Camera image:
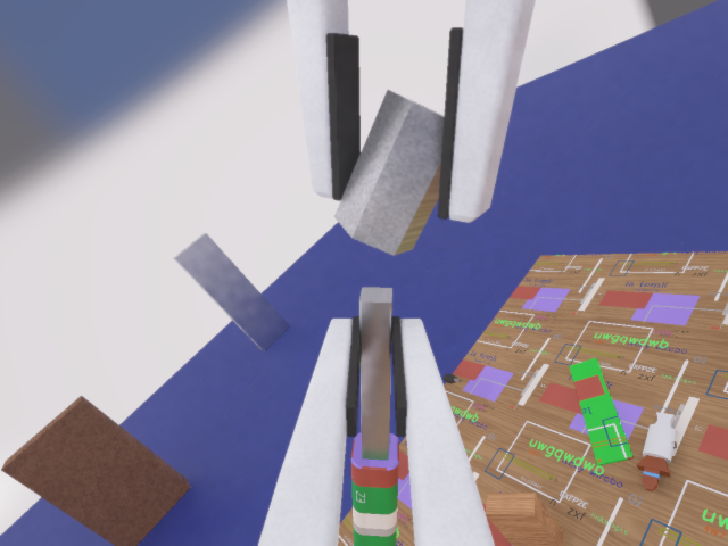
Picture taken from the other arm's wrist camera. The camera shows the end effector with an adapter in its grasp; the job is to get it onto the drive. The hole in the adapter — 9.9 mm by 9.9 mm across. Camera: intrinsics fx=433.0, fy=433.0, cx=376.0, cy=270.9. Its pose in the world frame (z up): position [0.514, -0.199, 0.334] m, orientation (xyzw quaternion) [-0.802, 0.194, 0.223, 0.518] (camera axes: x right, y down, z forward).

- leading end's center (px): [373, 234]
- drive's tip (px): [376, 294]
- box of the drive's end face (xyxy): [359, 286, 392, 302]
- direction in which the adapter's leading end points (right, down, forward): [-0.41, 0.83, 0.38]
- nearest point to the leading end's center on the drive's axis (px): [376, 229]
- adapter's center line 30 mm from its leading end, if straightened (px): [373, 116]
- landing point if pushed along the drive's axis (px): [373, 301]

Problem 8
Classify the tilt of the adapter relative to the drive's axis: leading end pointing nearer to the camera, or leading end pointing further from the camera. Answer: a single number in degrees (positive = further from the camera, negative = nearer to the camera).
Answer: -1

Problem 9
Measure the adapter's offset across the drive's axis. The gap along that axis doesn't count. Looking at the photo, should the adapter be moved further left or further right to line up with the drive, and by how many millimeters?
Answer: Further right, 0.9 mm

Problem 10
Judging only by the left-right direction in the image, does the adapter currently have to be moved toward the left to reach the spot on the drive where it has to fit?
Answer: No

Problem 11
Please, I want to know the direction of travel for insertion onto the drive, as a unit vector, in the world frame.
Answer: [-0.56, 0.04, -0.83]

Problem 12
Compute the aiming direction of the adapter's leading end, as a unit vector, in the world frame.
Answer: [-0.85, 0.06, -0.53]

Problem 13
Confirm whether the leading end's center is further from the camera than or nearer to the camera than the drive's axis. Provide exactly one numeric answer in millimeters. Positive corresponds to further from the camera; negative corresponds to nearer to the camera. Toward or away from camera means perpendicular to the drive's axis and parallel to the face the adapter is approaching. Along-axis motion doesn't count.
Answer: -4.0

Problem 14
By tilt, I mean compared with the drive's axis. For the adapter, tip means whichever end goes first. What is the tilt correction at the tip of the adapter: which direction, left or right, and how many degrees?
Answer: Right, 24°

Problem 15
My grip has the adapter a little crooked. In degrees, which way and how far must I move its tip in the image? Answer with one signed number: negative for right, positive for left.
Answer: -24°

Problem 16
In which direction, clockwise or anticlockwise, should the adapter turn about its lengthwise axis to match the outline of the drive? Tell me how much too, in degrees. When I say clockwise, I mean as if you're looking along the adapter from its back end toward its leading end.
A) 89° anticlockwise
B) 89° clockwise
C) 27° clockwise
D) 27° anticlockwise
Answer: D
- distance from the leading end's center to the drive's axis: 4.1 mm
